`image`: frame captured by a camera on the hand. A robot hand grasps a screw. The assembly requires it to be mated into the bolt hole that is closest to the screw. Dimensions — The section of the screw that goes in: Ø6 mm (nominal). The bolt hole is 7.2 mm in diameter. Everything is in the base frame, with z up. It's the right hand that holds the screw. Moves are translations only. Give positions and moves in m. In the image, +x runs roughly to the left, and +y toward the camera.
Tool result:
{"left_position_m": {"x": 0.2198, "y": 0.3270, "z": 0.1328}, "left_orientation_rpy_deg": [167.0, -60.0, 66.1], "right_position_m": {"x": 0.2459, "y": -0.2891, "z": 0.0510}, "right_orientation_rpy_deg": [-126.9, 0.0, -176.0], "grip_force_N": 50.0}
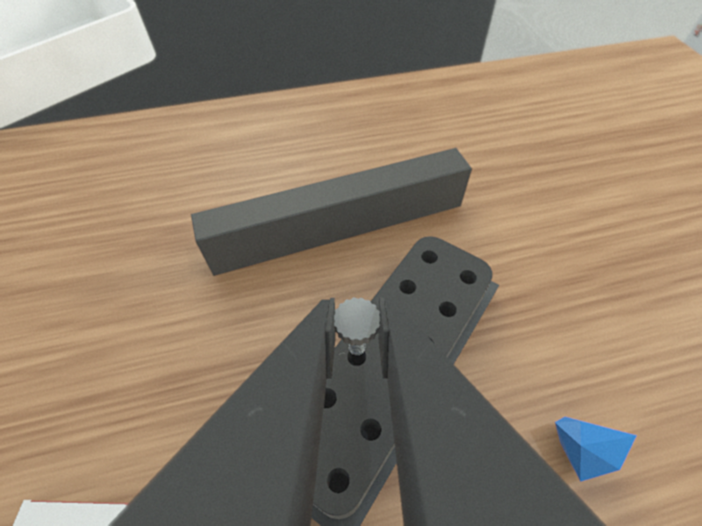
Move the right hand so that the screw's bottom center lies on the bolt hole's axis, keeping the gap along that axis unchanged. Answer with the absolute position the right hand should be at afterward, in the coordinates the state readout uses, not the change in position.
{"x": 0.2460, "y": -0.2897, "z": 0.0510}

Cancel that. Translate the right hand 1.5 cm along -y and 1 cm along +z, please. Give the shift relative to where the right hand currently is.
{"x": 0.0000, "y": -0.0150, "z": 0.0100}

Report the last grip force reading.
50.0 N
